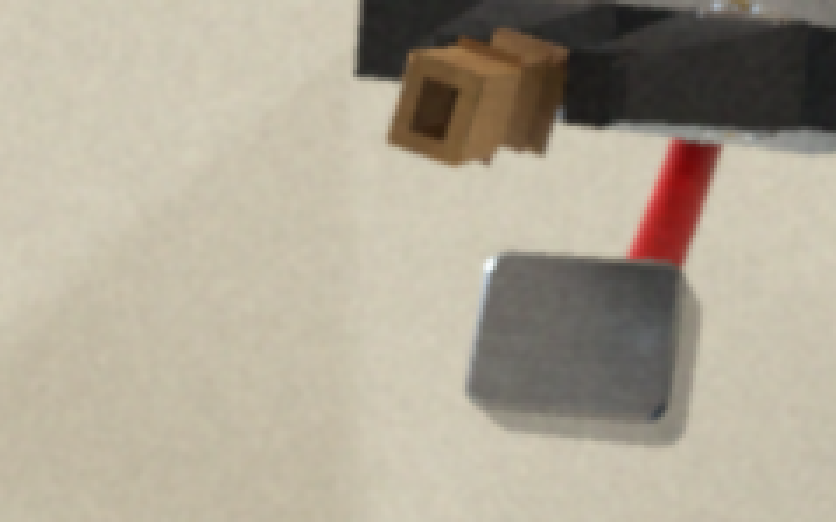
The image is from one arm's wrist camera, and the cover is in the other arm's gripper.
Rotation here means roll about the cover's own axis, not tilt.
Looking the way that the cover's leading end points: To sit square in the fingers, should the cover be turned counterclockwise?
no
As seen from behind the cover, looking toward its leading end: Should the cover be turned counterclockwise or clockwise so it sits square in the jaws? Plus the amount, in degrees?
clockwise, 12 degrees
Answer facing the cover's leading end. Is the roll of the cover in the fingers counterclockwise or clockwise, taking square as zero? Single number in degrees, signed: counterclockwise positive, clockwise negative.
-12
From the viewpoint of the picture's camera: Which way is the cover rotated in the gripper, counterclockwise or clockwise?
clockwise
